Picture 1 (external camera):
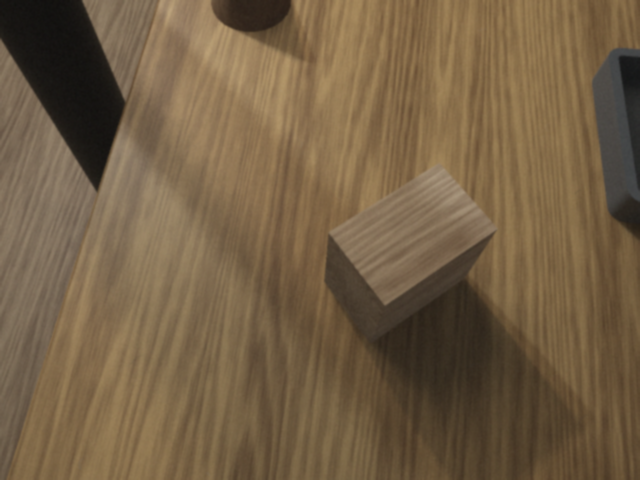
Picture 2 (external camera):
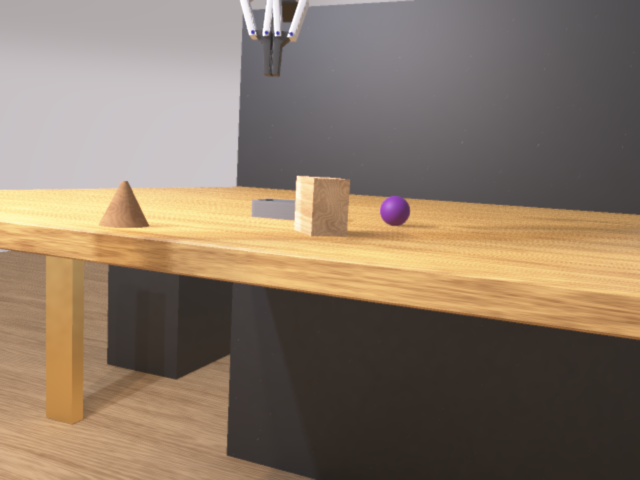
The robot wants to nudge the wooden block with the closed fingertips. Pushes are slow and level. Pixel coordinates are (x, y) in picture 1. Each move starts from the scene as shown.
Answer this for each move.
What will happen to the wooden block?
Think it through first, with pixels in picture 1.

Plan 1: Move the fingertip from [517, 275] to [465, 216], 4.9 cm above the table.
Center of mass: [403, 257]
Looking along the push, its line passes 2.7 cm right of the center of mass.
Pushing on the right turns it counterclockwise.
Answer: It slides, and turns counterclockwise by about 30° (seen from above).

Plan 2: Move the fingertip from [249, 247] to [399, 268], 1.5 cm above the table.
Center of mass: [403, 257]
The line of the push goes through the center of mass.
The fingertip meets that side 47° from head-on, so it slides along it, and the force ends up right of the center of mass.
That turns it counterclockwise.
Answer: It slides, and turns counterclockwise by about 25° (seen from above).

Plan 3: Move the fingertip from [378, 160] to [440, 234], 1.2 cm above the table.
Center of mass: [403, 257]
Looking along the push, its line passes 3.0 cm left of the center of mass.
Pushing on the left turns it clockwise.
Answer: It slides, and turns clockwise by about 55° (seen from above).

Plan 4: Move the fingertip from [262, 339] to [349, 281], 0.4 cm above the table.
Center of mass: [403, 257]
Looking along the push, its line passes 1.1 cm left of the center of mass.
Pushing on the left turns it clockwise.
Answer: It slides, and turns clockwise by about 20° (seen from above).

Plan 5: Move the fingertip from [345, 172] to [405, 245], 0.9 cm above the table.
Center of mass: [403, 257]
Looking along the push, its line passes 1.3 cm left of the center of mass.
Pushing on the left turns it clockwise.
Answer: It slides, and turns clockwise by about 20° (seen from above).

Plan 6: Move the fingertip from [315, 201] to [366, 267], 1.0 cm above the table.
Center of mass: [403, 257]
Looking along the push, its line passes 1.1 cm right of the center of mass.
Pushing on the right turns it counterclockwise.
Answer: It slides, and turns counterclockwise by about 45° (seen from above).
